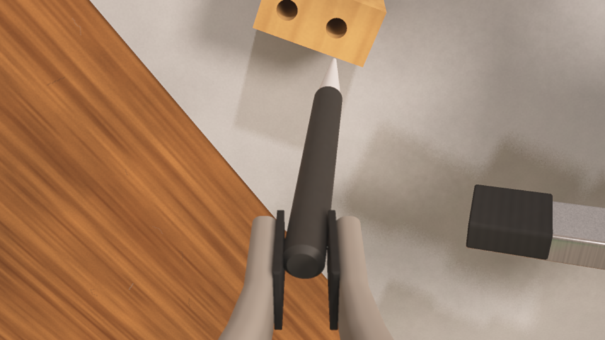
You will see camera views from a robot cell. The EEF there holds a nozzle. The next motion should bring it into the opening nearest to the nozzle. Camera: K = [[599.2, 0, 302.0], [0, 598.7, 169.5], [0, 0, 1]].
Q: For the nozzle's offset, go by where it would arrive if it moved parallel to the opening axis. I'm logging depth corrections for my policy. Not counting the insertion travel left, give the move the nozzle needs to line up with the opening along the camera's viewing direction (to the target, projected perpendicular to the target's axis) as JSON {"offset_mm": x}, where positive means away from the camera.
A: {"offset_mm": -2.3}

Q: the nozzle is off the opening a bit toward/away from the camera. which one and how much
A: away, 2.3 mm

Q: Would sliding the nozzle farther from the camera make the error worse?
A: Yes

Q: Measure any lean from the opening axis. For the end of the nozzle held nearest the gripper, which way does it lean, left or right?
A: left
